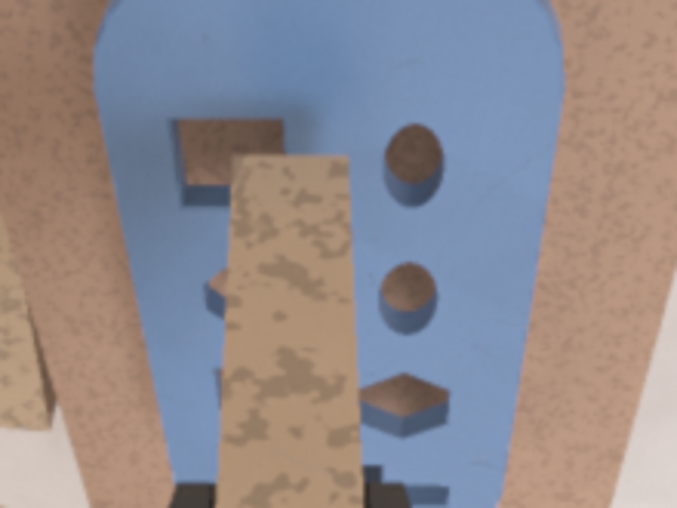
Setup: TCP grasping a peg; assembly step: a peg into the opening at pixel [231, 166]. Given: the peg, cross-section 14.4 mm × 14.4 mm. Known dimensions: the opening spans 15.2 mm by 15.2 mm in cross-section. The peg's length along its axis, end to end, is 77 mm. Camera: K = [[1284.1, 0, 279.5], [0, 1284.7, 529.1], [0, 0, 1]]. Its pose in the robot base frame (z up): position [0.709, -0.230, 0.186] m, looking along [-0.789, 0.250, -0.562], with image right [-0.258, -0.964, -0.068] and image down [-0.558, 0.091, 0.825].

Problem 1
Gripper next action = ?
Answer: Swing the peg's back end 3° left and 4° to the far side, pivoting on its tip. Turn it 3° counterclockwise, as seen from its back end. Move the peg 0.008 m left and 0.007 m to the far side. Then guide it straight in.

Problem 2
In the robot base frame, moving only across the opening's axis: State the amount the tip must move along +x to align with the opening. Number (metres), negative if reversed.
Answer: -0.003

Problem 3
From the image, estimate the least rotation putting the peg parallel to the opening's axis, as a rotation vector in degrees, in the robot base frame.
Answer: [-4, -3, 0]

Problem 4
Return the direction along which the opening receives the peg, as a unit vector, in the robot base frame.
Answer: [0.00, 0.00, -1.00]

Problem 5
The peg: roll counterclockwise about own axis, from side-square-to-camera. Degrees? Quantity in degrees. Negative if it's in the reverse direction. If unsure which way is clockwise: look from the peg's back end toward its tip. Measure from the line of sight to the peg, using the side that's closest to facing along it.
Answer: 0

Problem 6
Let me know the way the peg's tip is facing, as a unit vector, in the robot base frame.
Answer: [-0.05, 0.08, -1.00]

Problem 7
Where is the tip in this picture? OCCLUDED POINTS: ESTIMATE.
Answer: (290, 199)

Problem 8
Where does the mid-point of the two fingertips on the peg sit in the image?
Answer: (289, 495)

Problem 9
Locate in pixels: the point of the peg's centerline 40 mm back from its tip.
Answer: (290, 427)

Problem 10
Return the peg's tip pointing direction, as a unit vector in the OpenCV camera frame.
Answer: [0.01, -0.79, 0.62]

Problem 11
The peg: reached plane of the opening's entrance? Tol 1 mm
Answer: no

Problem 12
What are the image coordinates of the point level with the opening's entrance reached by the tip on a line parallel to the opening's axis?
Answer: (296, 135)
